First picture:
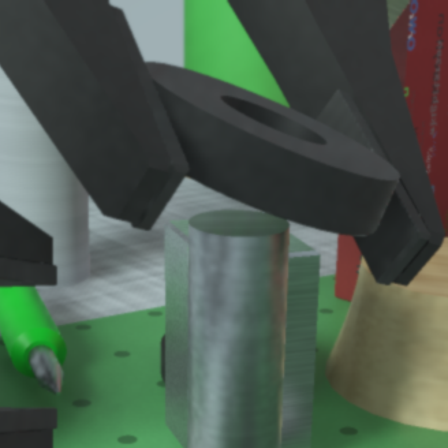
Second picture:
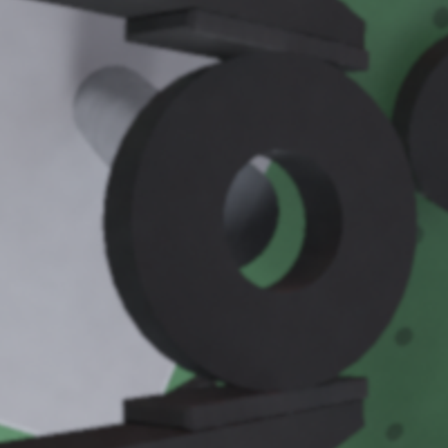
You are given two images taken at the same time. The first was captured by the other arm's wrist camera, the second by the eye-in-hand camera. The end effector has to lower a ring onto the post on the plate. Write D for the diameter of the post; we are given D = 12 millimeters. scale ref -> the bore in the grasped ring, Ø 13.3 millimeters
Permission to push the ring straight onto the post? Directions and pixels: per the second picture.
No. Tilt the ring's rear end 14° left and 15° toward the bottom of the picture, pivoting on its leading end. Move the ring 1 mm left and 1 mm toward the bottom of the picture. Then slide it straight on.
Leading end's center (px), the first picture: (251, 175)
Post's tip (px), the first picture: (239, 222)
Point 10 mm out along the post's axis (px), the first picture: (241, 138)
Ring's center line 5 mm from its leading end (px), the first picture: (267, 136)
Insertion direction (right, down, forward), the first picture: [-0.06, 0.92, 0.39]
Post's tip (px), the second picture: (226, 217)
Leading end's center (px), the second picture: (248, 222)
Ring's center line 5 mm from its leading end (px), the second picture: (274, 221)
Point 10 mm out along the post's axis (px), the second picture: (258, 248)
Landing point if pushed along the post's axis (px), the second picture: (230, 206)
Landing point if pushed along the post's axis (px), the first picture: (250, 222)
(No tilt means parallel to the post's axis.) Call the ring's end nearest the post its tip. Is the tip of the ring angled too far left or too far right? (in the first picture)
Too far left
